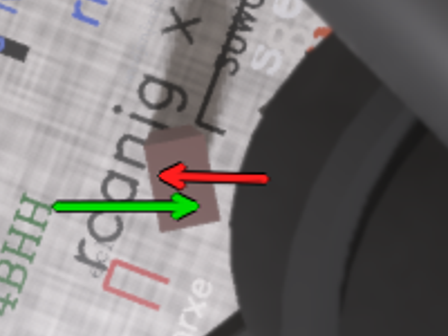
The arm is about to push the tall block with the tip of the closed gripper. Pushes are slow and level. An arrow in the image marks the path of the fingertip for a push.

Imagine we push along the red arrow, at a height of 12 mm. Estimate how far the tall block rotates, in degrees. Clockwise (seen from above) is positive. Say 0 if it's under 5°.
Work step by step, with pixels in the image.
The push goes from (264, 179) to (163, 175).
In the image, it goes mostly left.
The center of mass is at (177, 167). Projected to the push's height, it's at (175, 159).
The push's line passes below the center of mass.
Pushing left, below the center of mass, turns it clockwise.
Answer: 60
